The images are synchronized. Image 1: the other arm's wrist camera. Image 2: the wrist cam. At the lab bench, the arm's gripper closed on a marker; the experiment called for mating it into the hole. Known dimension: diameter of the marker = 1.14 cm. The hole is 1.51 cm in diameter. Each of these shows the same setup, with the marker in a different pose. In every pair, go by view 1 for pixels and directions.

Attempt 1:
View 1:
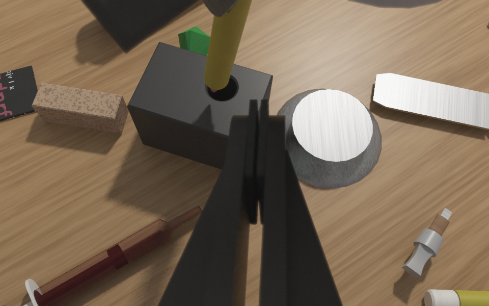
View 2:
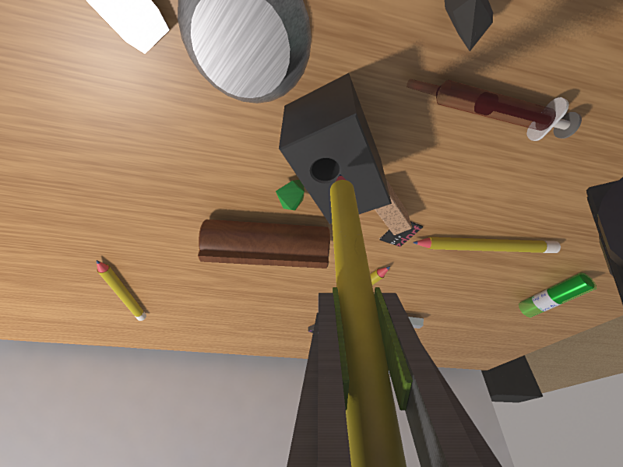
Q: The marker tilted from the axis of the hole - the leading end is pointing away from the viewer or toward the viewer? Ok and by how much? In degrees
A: 7° away

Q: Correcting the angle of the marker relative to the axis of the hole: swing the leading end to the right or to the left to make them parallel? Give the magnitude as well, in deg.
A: 7° right

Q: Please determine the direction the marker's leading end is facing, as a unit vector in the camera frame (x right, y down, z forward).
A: [-0.16, 0.28, 0.95]

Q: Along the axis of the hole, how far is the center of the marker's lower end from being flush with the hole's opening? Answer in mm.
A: 5.7 mm

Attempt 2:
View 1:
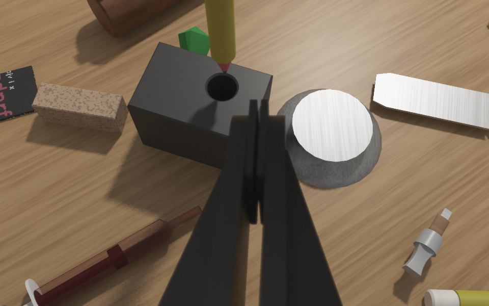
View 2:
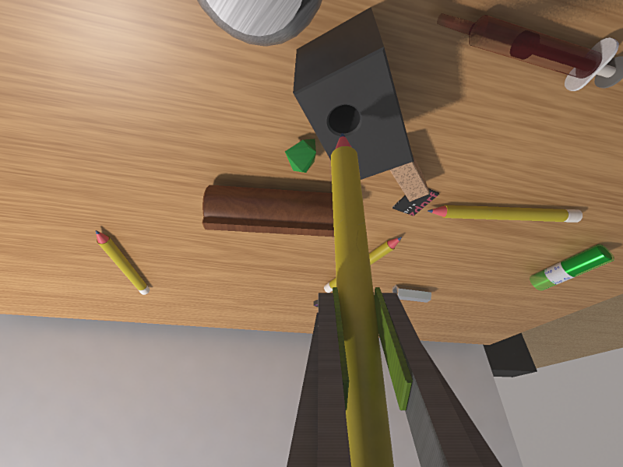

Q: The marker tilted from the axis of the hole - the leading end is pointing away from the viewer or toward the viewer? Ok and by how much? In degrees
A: 2° toward

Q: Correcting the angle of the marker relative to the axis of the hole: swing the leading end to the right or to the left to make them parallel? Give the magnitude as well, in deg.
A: 2° left

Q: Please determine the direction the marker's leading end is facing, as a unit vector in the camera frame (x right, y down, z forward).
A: [0.01, 0.43, 0.90]

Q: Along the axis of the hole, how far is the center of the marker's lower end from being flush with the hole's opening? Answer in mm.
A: 11.3 mm

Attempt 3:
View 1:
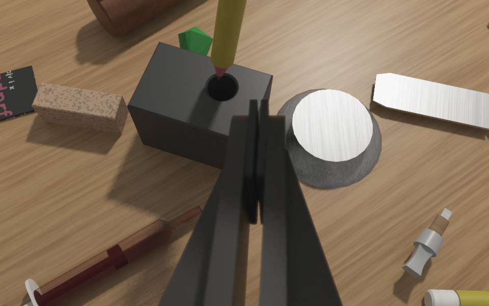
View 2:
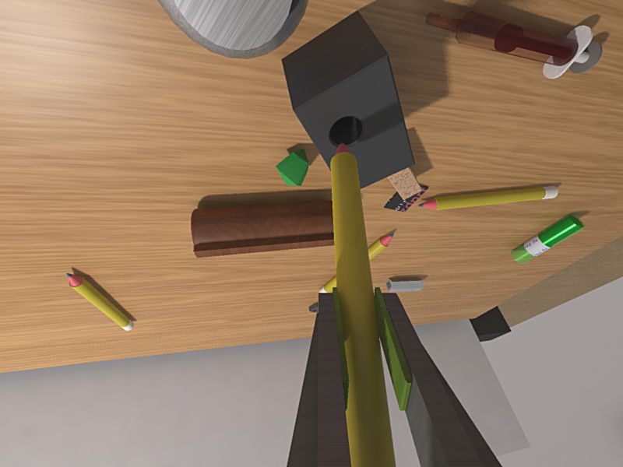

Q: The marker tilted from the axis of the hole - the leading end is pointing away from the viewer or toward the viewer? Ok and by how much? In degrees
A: 6° toward

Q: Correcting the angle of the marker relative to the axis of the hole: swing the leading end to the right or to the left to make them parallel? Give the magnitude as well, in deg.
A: 8° right

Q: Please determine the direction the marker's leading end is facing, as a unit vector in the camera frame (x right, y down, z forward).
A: [-0.16, 0.49, 0.86]

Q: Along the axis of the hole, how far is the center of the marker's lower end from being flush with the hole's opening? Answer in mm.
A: 0.2 mm

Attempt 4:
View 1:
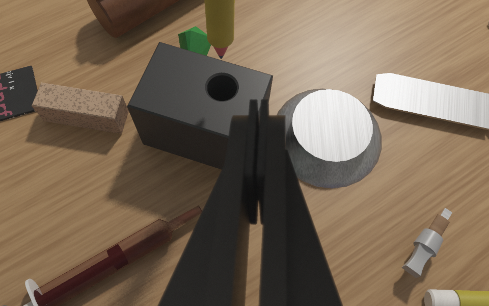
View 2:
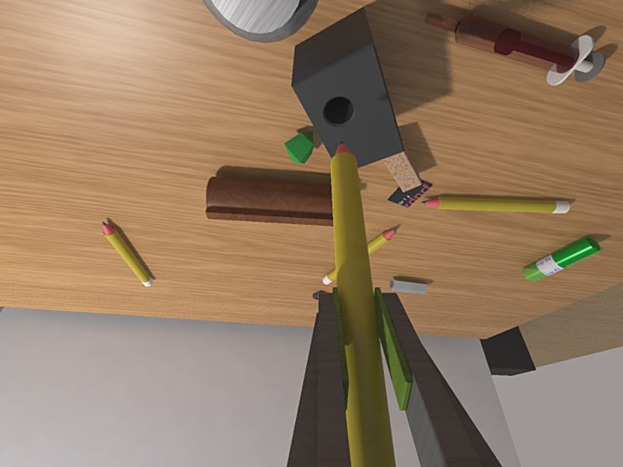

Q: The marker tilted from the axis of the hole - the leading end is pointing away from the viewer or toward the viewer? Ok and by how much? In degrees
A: 0°

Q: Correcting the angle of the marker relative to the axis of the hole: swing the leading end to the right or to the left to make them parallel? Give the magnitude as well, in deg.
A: 0°

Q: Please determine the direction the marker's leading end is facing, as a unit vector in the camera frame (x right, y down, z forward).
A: [-0.03, 0.40, 0.92]

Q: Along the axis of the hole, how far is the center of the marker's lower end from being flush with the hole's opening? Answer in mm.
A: 24.6 mm
